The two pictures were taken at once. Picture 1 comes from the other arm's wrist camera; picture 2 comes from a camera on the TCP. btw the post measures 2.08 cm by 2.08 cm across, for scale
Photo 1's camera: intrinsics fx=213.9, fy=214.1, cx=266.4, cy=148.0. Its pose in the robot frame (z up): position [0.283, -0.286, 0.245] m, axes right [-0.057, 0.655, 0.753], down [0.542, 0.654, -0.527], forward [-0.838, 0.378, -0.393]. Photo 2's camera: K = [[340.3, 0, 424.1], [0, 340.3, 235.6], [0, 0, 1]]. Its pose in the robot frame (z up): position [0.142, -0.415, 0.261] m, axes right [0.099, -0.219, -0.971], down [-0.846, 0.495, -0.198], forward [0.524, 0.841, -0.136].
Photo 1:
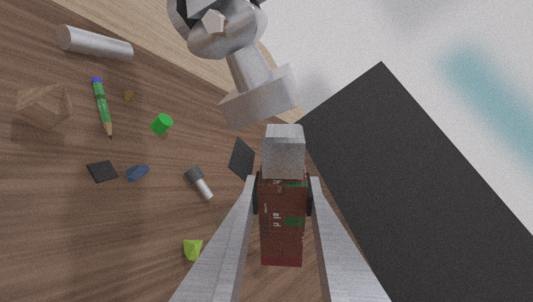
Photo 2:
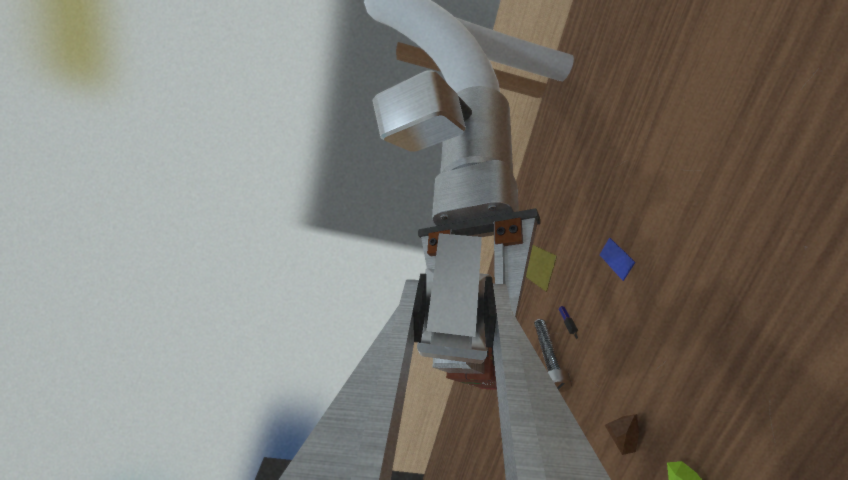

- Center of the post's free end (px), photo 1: (283, 130)
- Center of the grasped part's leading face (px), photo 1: (267, 107)
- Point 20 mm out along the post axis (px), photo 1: (283, 89)
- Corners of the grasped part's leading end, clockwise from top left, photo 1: (245, 108), (298, 86), (298, 106), (230, 132)
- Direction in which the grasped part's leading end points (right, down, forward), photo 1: [0.41, 0.81, 0.41]
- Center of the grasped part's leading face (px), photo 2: (453, 327)
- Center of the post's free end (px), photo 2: (450, 345)
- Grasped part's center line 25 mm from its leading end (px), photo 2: (454, 313)
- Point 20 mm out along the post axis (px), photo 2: (433, 337)
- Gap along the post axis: 13 mm
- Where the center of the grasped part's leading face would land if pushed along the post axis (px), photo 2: (464, 333)
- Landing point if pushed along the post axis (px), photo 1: (268, 134)
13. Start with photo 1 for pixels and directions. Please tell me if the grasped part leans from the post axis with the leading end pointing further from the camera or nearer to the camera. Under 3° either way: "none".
none
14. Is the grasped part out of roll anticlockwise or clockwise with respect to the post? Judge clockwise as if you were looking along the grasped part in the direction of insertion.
Clockwise
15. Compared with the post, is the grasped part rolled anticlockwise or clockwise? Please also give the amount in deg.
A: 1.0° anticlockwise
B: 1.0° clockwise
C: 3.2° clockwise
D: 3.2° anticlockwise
C
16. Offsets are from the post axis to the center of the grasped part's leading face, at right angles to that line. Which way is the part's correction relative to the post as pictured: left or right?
Right
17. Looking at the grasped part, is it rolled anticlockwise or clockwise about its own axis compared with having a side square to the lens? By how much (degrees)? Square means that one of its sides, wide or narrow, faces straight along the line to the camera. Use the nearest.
Clockwise, 14.4°
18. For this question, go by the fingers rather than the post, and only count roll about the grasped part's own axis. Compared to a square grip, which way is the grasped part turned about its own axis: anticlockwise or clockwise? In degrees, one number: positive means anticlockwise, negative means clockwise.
-3.2
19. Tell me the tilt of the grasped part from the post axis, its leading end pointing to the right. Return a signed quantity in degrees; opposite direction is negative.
23.2
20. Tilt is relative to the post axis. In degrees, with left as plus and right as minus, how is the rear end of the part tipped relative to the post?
+23.2°
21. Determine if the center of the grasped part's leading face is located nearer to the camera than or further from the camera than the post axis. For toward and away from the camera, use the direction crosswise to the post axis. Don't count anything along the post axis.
Nearer
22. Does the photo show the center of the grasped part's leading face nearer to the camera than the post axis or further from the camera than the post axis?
Nearer
